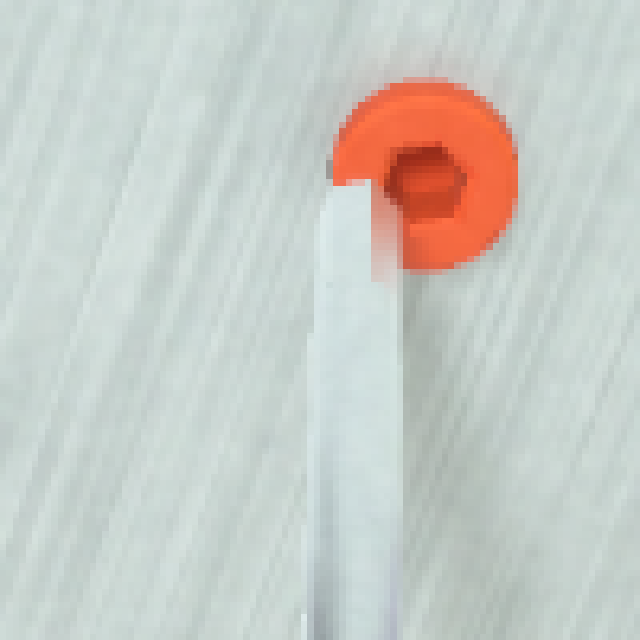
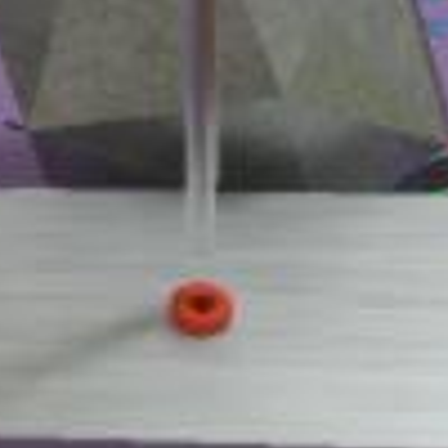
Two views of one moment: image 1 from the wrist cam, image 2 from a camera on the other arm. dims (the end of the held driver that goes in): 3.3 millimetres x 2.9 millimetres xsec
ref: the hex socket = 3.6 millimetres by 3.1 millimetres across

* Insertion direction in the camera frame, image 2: [0.04, 0.74, 0.67]

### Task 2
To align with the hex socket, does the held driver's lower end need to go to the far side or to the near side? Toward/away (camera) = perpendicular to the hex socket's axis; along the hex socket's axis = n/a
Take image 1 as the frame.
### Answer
Far side

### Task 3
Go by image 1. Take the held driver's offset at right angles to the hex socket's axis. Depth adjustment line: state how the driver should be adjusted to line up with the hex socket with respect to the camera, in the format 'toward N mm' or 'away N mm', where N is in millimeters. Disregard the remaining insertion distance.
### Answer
away 0.8 mm
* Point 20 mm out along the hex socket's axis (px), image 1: (439, 370)

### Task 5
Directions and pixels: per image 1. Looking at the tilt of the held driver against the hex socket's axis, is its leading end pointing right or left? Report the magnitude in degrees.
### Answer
Right, 1 degree
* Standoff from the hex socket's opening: 0.0050 m

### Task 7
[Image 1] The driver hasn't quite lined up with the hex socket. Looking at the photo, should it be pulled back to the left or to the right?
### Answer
It should be pulled back to the right.

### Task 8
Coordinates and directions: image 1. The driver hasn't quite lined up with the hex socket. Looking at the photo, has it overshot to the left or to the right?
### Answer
It has overshot to the left.
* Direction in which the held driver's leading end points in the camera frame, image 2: [0.09, 0.74, 0.66]
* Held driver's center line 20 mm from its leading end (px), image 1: (355, 431)
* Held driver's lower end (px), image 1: (358, 214)
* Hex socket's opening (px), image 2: (201, 301)
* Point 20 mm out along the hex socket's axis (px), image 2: (212, 165)
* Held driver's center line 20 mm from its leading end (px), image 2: (202, 112)
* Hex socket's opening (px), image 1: (425, 187)
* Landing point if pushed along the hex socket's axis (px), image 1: (356, 172)

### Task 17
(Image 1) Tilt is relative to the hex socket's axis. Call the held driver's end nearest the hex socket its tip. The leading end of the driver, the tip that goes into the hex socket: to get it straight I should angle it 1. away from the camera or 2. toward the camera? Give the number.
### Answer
1

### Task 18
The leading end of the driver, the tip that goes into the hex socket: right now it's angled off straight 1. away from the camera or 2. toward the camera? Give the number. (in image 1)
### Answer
2
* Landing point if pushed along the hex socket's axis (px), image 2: (197, 285)
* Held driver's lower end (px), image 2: (200, 254)
